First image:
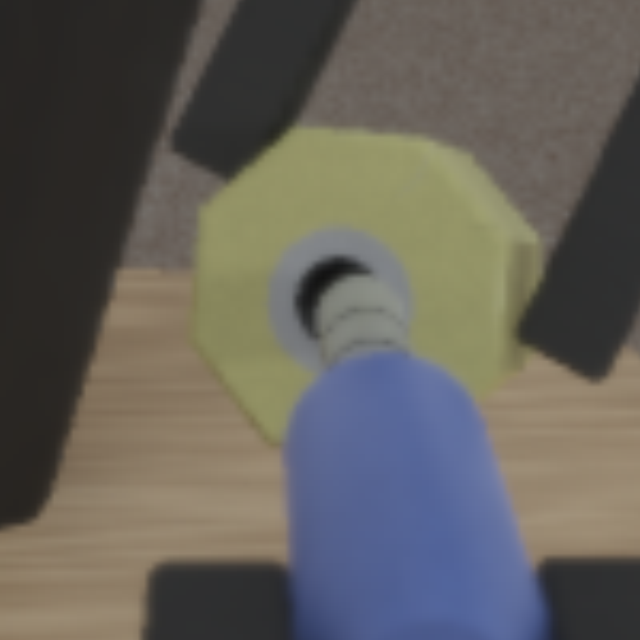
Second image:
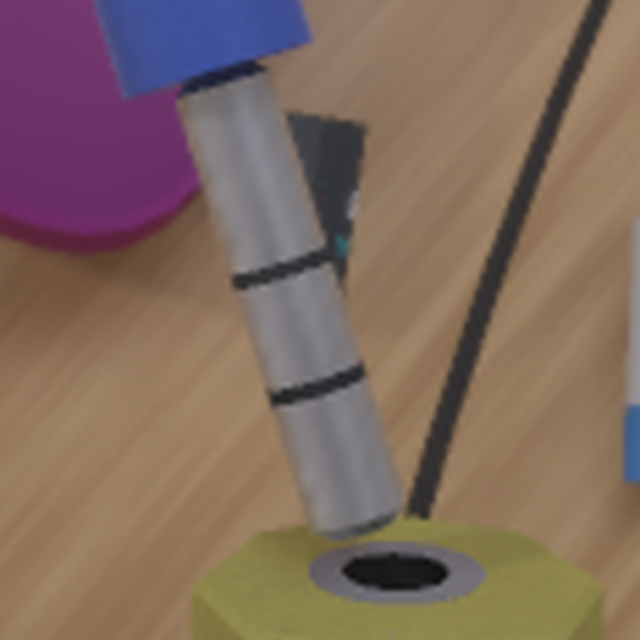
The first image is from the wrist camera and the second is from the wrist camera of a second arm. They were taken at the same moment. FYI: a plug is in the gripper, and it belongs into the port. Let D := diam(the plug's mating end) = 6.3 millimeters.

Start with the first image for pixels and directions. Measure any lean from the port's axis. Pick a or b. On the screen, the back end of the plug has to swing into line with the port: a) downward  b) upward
b
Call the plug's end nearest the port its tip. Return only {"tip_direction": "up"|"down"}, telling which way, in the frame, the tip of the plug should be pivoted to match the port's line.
{"tip_direction": "down"}
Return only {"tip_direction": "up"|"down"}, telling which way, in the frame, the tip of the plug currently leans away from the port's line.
{"tip_direction": "up"}
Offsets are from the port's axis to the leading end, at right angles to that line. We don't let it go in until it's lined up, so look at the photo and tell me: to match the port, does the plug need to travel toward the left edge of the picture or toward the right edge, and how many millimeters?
Toward the left edge, 2 mm
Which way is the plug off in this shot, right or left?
It's off to the right.
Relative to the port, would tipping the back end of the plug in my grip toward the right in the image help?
No
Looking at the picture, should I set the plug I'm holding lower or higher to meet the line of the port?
higher
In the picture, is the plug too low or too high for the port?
It's too low in the picture.
